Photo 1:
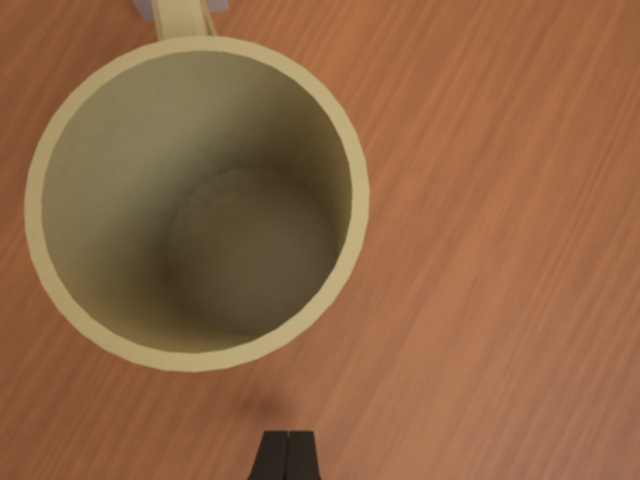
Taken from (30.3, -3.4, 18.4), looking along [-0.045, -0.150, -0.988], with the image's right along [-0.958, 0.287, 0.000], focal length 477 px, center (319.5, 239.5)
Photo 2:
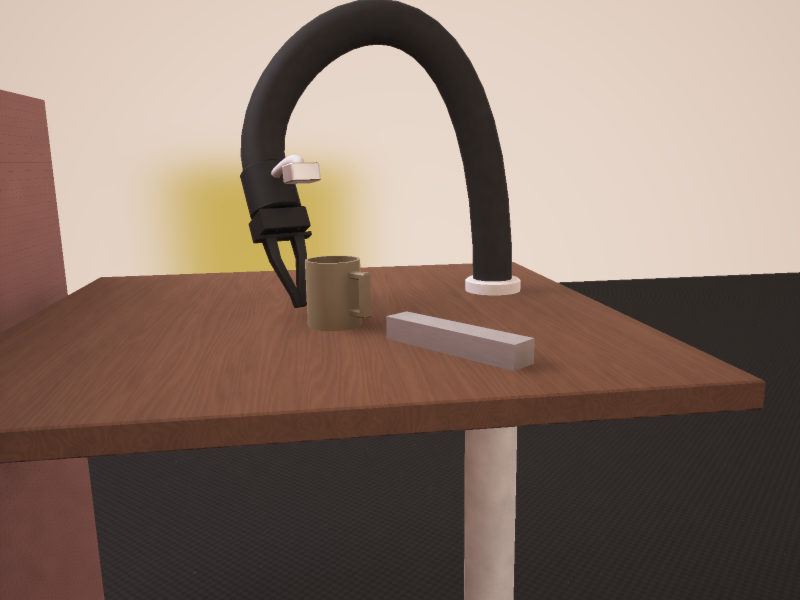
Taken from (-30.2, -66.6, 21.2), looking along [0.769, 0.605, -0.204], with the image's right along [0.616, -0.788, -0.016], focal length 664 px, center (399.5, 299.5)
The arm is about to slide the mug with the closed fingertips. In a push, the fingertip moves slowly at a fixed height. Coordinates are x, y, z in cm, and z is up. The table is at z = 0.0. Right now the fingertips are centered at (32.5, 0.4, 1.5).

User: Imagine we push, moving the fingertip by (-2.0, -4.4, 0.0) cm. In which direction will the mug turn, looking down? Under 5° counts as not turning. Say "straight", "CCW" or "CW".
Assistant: CCW
